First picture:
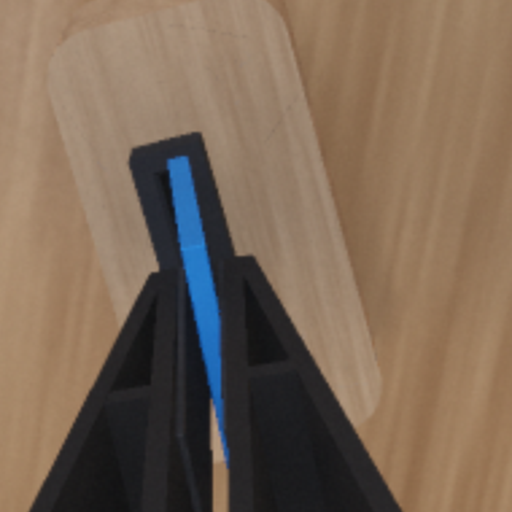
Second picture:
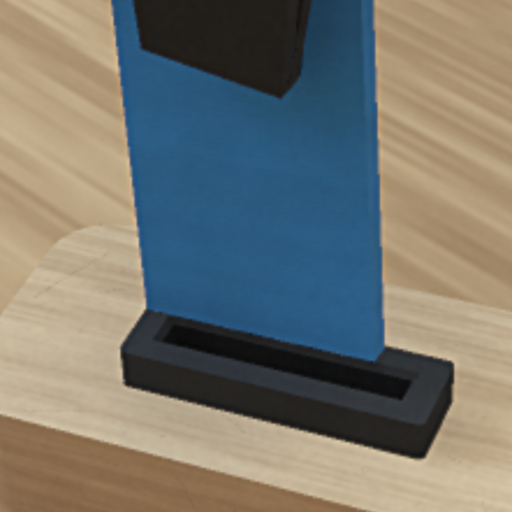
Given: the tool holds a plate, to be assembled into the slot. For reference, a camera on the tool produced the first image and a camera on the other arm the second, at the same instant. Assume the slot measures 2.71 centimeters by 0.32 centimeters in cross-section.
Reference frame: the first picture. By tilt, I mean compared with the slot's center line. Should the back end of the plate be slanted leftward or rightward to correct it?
It should be slanted leftward.

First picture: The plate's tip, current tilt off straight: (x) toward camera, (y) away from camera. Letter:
y

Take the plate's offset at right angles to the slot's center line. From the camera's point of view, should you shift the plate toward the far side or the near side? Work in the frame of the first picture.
The far side

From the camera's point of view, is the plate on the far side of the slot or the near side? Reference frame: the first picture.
The near side

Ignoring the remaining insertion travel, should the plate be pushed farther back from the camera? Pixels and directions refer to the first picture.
Yes.

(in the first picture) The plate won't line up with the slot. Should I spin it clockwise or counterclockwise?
Spin it 4° counterclockwise.

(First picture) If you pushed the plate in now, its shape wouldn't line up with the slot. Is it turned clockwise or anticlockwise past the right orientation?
It's turned clockwise past it.

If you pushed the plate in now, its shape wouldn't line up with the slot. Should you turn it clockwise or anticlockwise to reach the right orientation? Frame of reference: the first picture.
Turn it anticlockwise.
